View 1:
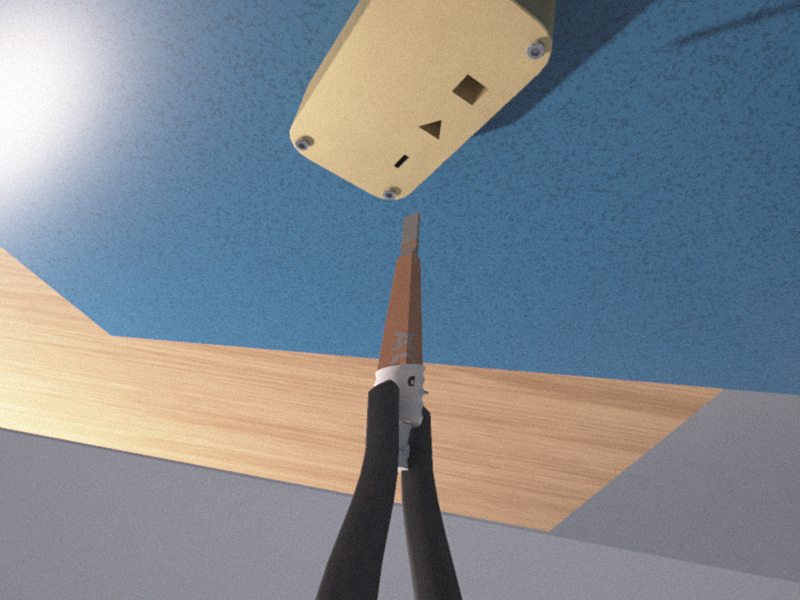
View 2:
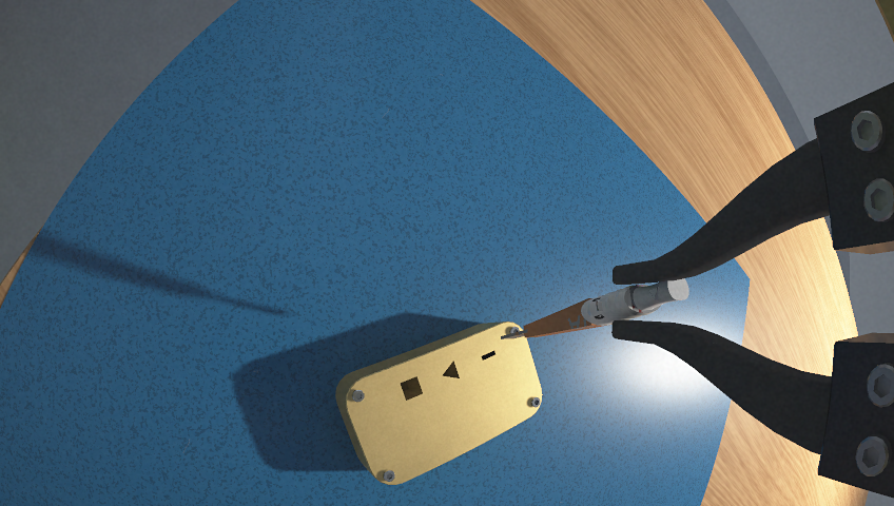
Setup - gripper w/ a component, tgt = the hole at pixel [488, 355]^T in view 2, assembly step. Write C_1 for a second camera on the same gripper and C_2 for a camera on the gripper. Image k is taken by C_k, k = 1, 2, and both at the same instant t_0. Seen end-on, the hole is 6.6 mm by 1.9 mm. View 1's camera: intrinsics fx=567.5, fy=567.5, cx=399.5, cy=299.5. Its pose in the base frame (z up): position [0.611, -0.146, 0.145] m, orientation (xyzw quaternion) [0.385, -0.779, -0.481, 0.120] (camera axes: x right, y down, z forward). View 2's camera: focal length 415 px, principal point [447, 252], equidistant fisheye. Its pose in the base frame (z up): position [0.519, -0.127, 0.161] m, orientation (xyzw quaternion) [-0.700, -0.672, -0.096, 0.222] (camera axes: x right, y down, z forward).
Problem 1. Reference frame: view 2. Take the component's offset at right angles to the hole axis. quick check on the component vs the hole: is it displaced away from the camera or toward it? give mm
toward the camera, 3.1 mm

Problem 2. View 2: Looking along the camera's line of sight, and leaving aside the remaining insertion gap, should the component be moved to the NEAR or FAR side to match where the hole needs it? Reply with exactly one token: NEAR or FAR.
FAR

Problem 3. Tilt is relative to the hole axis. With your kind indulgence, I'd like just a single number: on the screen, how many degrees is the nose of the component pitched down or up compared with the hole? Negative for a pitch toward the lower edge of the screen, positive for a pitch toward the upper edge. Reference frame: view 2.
-7°

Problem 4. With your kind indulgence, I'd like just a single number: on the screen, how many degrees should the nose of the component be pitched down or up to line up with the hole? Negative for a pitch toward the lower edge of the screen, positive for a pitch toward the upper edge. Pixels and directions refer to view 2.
+7°

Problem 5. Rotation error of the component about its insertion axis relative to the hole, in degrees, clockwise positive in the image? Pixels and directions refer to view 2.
+19

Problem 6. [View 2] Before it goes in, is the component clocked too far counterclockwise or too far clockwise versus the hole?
clockwise

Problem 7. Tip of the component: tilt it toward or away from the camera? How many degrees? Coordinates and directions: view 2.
Toward, 3°

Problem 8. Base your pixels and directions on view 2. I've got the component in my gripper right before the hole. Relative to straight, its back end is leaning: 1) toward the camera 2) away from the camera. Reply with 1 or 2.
1
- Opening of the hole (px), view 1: [401, 161]
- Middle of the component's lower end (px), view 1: [412, 215]
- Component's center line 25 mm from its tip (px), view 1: [406, 289]
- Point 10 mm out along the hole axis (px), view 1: [395, 185]
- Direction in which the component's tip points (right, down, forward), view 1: [0.07, -0.89, 0.45]
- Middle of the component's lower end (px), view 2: [507, 337]
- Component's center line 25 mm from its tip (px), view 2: [549, 326]
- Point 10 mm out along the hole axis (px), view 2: [502, 356]
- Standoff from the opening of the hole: 17.4 mm
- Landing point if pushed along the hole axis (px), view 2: [482, 337]
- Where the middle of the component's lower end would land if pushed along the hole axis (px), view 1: [421, 173]

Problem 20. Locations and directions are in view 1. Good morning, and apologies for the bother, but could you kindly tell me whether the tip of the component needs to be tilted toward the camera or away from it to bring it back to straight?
Away

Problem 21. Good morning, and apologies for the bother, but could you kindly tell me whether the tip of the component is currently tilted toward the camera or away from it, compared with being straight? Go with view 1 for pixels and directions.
Toward
